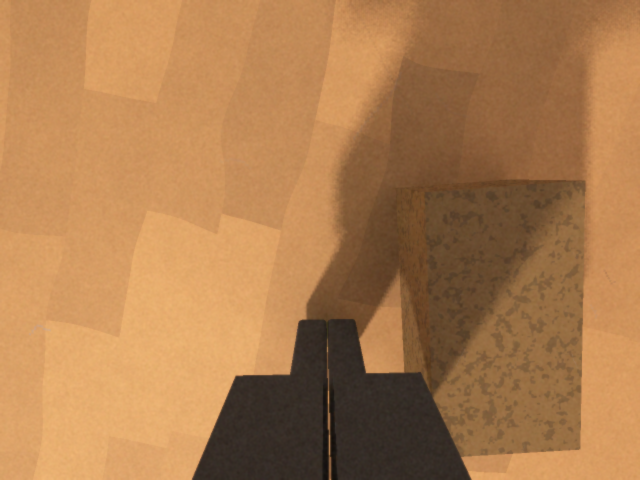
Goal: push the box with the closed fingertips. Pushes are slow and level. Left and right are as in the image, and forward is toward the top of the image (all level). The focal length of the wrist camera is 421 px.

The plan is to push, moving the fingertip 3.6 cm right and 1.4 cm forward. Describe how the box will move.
It slides along with almost no turn.
